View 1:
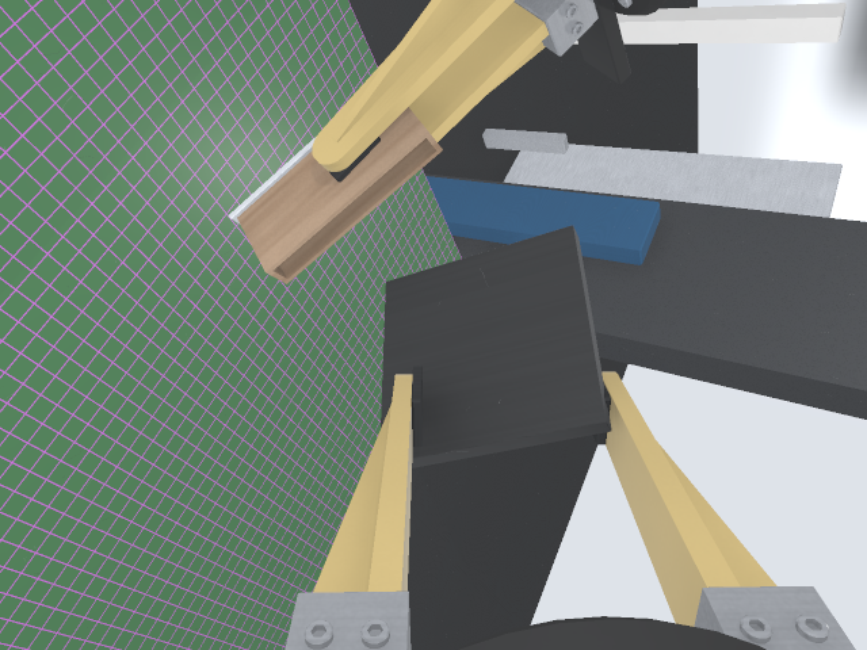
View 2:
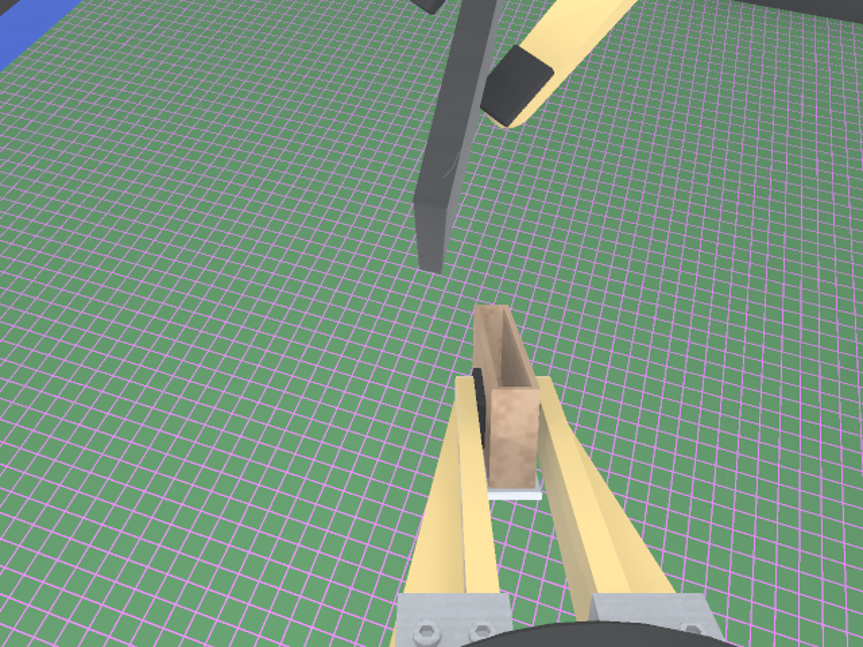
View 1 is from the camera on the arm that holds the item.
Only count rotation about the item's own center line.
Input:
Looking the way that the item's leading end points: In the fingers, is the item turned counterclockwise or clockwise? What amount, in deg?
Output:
25° counterclockwise
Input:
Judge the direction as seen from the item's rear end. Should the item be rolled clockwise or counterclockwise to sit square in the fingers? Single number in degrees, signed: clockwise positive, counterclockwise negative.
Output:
25
